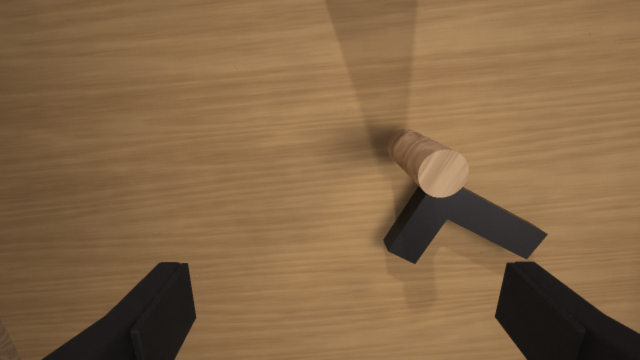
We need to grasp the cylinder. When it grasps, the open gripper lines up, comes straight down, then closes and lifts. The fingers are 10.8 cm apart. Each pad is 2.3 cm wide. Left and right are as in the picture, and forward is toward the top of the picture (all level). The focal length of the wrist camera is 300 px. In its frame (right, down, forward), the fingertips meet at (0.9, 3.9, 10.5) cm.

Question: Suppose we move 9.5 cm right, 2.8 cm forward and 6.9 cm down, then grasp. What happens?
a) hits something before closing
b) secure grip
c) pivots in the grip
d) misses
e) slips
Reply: a

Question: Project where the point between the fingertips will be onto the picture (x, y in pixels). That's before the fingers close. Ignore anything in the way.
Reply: (511, 162)
